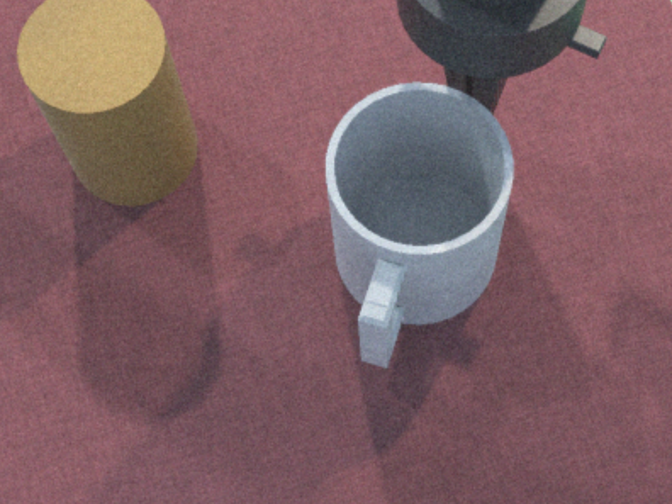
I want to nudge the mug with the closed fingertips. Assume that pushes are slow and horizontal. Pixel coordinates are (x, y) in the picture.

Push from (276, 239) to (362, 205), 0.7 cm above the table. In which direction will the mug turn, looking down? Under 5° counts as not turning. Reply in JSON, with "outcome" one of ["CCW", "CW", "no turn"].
{"outcome": "CW"}
